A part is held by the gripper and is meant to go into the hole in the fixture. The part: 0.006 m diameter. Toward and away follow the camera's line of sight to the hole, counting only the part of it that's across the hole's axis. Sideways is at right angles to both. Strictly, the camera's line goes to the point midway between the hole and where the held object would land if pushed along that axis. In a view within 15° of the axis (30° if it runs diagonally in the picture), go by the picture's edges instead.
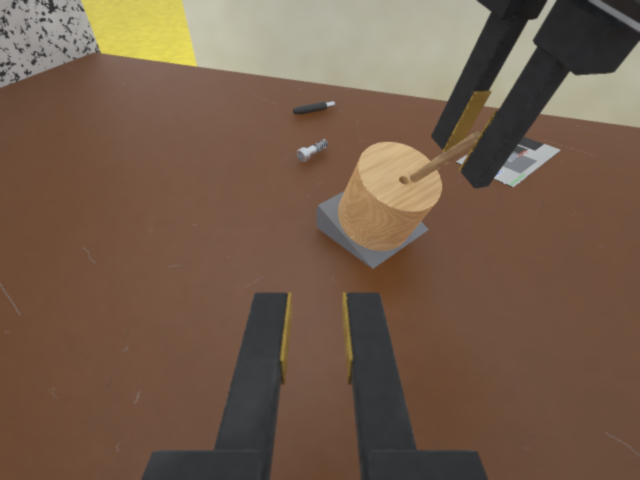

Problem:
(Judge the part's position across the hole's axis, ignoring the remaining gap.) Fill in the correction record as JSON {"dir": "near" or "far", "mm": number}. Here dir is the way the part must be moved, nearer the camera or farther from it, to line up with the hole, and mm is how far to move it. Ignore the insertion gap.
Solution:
{"dir": "near", "mm": 4.9}
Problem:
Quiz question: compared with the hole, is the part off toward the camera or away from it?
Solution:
Away from it
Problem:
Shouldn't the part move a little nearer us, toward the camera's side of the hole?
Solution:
Yes
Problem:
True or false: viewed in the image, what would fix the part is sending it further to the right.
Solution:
False
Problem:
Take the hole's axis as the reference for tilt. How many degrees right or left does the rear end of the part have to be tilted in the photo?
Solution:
15° left.
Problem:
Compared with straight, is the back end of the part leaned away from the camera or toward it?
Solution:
Toward the camera
